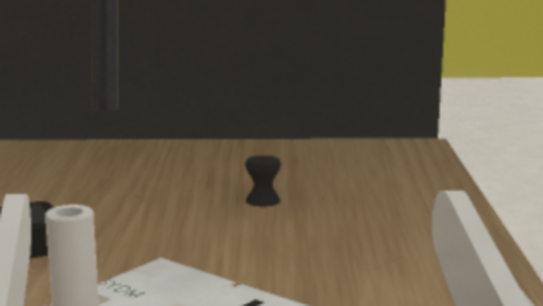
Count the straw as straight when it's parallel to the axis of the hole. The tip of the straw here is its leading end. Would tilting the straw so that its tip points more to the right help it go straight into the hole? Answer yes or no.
yes
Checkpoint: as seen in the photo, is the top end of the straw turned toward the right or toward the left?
right
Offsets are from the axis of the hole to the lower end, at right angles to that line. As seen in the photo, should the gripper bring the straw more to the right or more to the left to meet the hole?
It should bring it more to the left.
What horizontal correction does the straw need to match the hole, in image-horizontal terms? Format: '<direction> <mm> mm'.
left 11.2 mm
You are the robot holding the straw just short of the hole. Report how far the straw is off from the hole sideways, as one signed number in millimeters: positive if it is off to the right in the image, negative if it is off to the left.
+11.2 mm
